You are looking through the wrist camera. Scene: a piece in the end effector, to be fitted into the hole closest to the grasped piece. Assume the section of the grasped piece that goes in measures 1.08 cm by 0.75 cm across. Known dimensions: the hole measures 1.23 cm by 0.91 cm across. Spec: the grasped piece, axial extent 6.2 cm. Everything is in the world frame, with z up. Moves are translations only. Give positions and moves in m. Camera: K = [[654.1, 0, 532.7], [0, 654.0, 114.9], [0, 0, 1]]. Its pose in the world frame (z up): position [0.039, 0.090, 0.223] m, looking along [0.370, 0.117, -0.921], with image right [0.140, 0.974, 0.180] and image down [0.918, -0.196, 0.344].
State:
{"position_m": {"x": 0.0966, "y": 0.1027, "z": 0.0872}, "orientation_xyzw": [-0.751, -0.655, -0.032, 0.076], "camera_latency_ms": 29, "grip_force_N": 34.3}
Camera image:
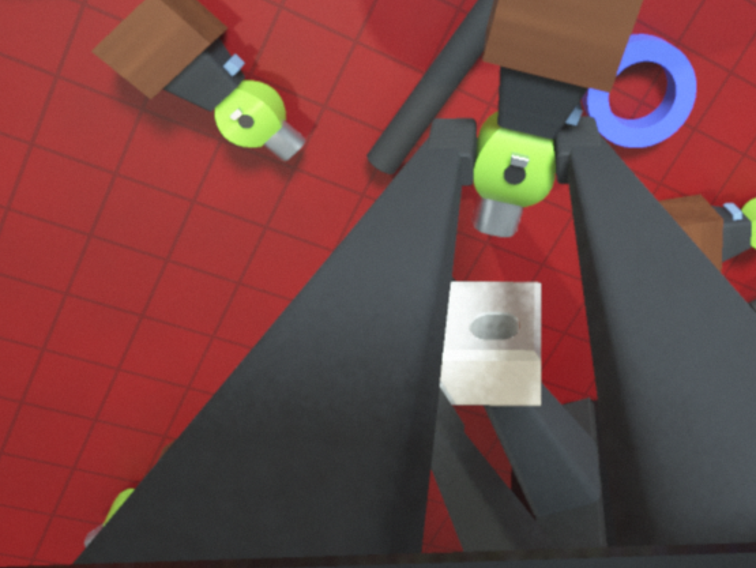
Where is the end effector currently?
{"x": 0.0966, "y": 0.1027, "z": 0.0872}
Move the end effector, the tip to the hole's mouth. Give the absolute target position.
{"x": 0.1280, "y": 0.0984, "z": 0.0819}
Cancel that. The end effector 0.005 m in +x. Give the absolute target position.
{"x": 0.1016, "y": 0.1027, "z": 0.0872}
